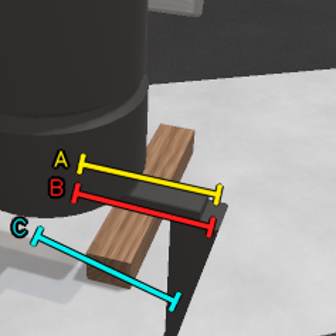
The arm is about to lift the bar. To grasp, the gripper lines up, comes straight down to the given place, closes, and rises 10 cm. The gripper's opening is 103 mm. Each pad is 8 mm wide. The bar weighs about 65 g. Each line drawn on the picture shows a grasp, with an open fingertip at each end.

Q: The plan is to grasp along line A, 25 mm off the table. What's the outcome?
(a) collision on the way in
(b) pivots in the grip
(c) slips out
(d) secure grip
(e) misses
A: e
